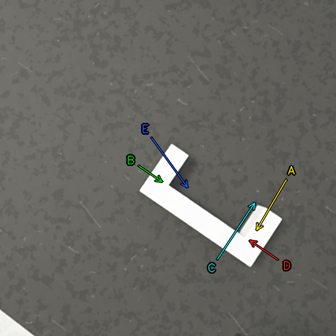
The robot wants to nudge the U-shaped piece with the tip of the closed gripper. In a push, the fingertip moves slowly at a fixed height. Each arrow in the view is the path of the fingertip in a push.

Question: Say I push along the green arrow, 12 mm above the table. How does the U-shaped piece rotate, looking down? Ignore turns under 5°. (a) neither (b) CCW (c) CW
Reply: a
